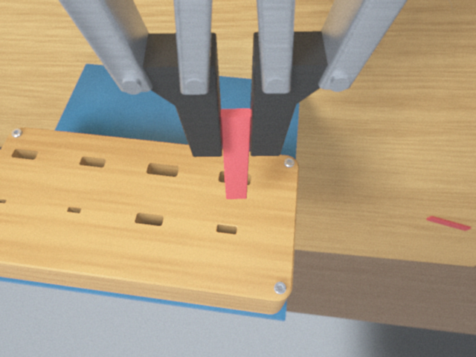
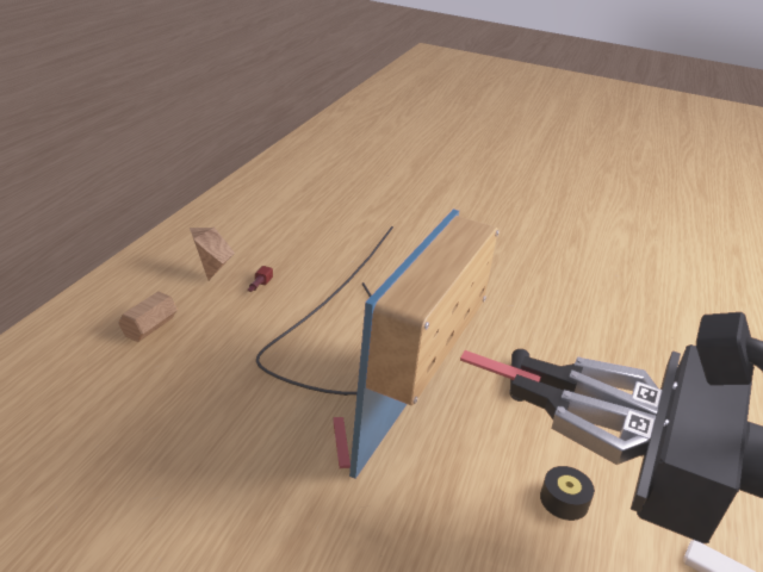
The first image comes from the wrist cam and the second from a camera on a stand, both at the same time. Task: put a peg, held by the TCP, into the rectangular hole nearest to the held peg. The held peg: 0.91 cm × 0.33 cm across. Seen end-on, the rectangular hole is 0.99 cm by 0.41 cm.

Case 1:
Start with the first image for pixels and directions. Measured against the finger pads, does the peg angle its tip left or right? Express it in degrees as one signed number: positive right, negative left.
0
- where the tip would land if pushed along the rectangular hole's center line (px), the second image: (432, 344)
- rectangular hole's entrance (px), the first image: (226, 228)
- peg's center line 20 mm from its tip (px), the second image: (489, 364)
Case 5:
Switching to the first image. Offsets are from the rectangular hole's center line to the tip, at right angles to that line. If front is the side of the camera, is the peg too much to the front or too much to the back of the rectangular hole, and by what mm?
Too much to the back, 6.3 mm.
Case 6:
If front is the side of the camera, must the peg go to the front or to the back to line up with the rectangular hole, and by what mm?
To the front, 6.3 mm.
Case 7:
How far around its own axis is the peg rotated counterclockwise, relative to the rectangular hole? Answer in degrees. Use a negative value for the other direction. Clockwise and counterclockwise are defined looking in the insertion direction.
+8
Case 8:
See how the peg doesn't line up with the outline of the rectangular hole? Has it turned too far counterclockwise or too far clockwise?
counterclockwise
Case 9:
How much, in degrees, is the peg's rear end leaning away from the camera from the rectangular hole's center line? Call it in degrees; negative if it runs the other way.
0
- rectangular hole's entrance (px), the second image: (436, 334)
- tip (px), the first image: (236, 195)
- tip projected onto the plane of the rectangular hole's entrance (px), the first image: (236, 216)
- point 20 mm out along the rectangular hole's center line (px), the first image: (225, 211)
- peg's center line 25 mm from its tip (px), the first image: (236, 165)
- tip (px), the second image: (462, 355)
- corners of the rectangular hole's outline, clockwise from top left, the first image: (217, 223), (237, 226), (236, 234), (216, 231)
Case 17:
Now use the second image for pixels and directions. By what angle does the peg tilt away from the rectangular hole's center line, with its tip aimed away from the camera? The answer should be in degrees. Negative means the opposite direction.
0
